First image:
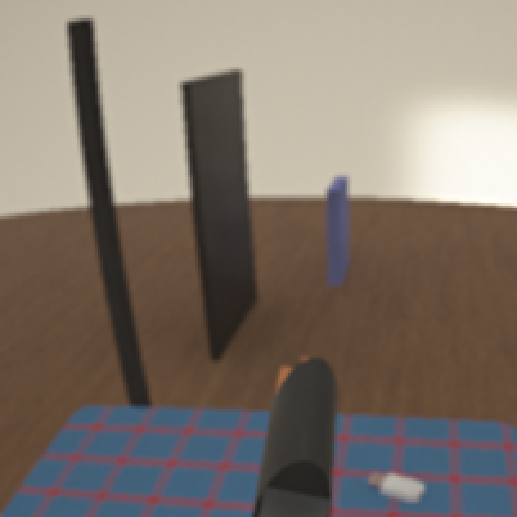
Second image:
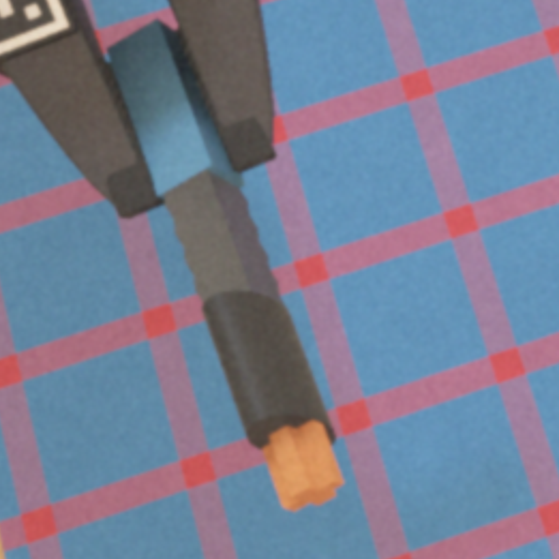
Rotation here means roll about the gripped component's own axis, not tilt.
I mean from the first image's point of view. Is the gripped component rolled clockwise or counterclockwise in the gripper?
Clockwise
